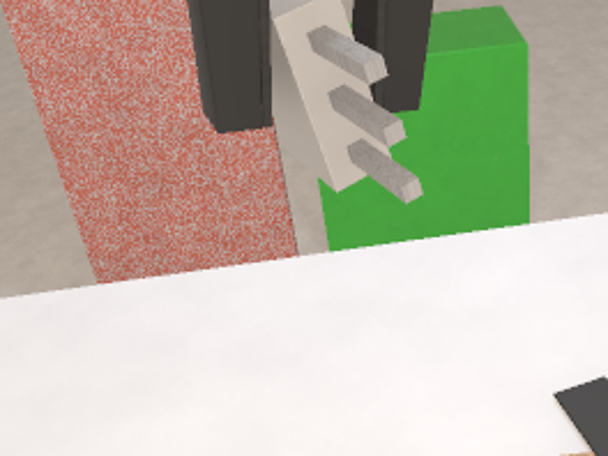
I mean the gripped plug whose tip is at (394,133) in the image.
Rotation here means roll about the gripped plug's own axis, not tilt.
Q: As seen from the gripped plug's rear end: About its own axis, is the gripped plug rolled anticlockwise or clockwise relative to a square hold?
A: Clockwise
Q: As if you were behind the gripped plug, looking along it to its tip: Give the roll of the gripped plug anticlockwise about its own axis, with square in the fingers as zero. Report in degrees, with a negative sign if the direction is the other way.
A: -19
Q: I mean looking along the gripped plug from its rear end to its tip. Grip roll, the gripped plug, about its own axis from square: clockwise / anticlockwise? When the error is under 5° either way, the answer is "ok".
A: Clockwise
